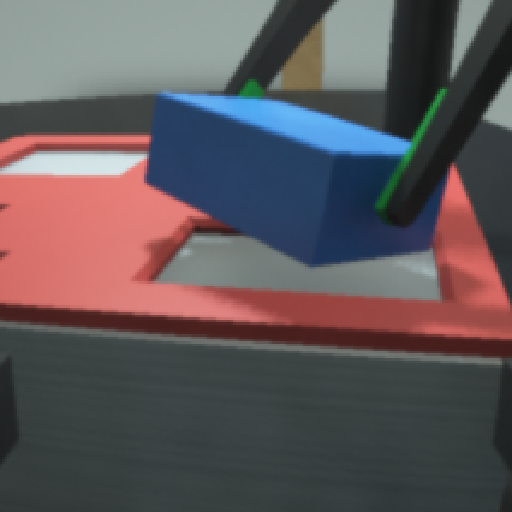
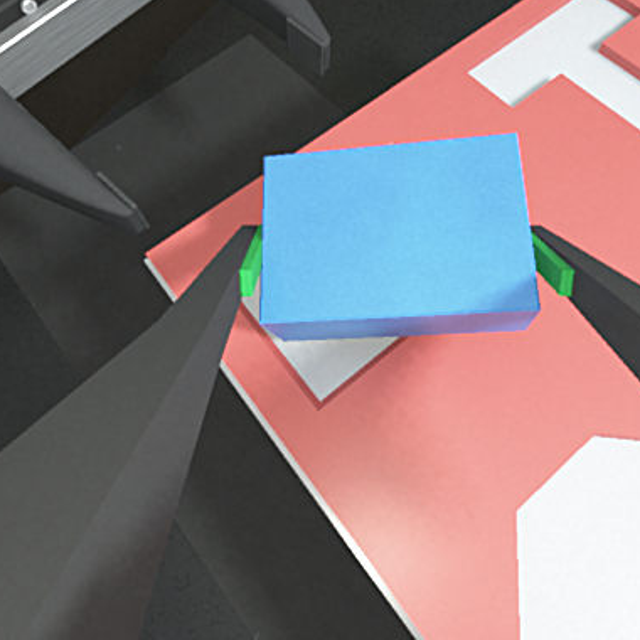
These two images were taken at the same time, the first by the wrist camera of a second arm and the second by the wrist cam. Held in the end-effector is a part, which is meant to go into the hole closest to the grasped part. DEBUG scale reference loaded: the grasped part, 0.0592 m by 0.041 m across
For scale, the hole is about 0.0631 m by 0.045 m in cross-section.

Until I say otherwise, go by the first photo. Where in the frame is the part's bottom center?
[282, 216]
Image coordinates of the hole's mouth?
[302, 252]
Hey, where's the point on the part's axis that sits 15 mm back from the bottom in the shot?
[294, 155]
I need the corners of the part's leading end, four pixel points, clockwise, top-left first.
[146, 184], [263, 181], [426, 252], [310, 267]
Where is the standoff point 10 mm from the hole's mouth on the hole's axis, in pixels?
[303, 210]
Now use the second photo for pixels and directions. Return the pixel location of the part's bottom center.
[396, 258]
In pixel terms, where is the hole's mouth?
[360, 260]
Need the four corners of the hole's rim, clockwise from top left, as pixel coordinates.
[218, 270], [393, 147], [503, 249], [319, 399]
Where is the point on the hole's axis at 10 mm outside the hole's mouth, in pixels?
[359, 243]
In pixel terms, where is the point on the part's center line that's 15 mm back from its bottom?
[392, 238]
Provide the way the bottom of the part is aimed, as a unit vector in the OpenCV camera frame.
[0.17, 0.33, 0.93]
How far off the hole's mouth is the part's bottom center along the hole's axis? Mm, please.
6.1 mm
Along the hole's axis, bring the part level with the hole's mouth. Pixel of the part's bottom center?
[395, 268]
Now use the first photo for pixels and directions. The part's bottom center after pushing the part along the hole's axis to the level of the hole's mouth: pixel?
[282, 240]
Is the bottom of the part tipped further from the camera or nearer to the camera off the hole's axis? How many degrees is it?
Nearer, 1 degree
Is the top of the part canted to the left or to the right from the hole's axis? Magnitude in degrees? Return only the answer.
Right, 10 degrees
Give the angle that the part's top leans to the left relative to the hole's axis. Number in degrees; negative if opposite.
-10
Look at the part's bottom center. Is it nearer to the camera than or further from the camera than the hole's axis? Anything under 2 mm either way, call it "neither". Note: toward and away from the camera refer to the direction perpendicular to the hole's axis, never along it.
Further
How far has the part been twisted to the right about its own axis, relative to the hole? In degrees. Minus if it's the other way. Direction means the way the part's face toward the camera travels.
-39
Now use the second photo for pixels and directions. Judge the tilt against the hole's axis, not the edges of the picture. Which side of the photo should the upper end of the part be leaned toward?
The right.
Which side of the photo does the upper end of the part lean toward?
The left.
